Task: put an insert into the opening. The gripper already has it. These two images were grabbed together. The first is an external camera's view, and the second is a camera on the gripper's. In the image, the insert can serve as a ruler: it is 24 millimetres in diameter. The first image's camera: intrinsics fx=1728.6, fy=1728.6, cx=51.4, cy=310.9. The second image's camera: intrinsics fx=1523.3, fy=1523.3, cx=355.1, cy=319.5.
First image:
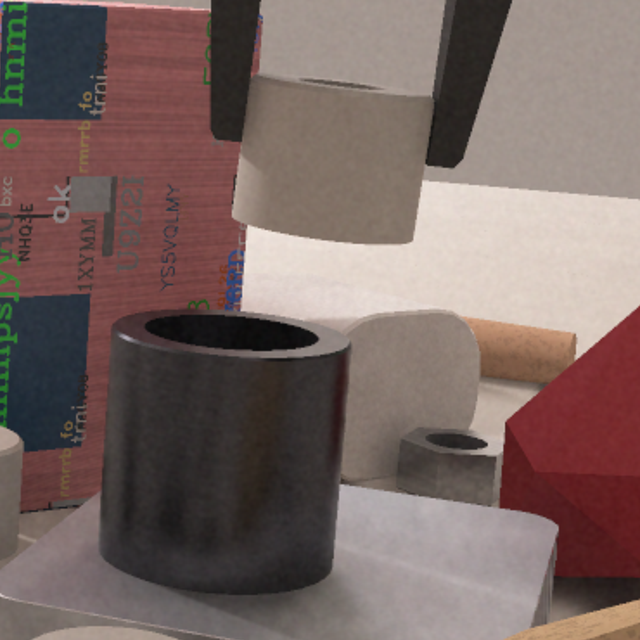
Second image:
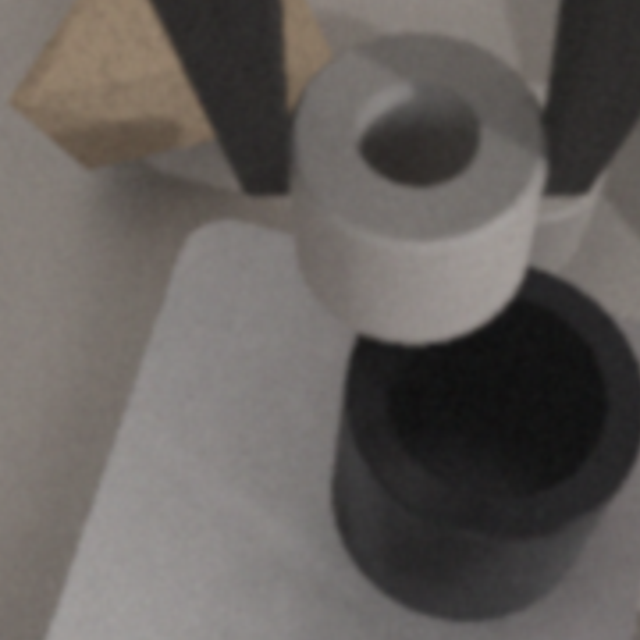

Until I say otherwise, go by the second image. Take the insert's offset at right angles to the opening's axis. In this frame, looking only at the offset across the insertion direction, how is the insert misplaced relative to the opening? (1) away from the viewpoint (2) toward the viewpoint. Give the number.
1

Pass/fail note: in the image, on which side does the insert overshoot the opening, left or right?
Left

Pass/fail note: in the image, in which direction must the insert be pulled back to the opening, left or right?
Right

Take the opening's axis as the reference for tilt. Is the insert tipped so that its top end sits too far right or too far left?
left

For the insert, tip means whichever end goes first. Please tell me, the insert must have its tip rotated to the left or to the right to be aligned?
To the left.

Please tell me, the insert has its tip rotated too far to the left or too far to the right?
Too far to the right.
